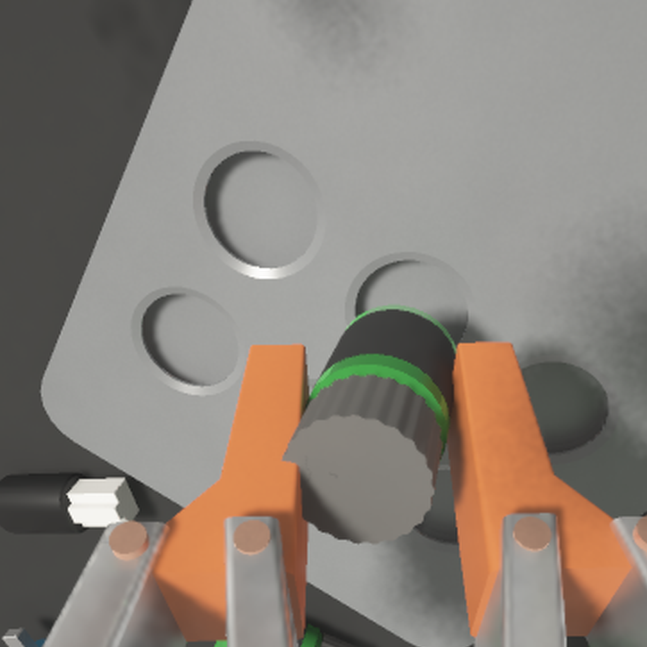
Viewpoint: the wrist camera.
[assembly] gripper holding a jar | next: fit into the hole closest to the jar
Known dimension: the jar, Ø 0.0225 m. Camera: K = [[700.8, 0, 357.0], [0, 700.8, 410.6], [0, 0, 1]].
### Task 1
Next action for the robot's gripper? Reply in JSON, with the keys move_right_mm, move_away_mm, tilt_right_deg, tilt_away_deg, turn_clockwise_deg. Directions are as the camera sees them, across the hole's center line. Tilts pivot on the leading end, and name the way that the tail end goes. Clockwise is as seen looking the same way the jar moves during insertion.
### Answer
{"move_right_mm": -0.5, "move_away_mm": 0.1, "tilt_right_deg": 0, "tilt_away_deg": 4, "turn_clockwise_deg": 0}
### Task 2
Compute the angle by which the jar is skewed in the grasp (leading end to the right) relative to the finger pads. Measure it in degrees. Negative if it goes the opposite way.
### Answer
12
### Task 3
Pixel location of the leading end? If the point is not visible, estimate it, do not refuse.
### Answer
x=398, y=358
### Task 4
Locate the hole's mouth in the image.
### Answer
x=409, y=316
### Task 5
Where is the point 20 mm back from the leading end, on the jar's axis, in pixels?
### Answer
x=380, y=410
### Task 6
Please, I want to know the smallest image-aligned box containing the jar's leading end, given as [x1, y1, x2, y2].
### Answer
[350, 311, 448, 401]
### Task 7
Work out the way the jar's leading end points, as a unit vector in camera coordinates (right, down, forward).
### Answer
[0.19, -0.48, 0.85]
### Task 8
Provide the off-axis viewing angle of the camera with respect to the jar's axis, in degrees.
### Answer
26
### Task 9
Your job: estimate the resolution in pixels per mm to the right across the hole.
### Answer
4.8
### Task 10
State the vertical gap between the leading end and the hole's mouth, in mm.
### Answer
18
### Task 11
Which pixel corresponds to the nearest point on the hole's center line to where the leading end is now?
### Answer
x=395, y=358
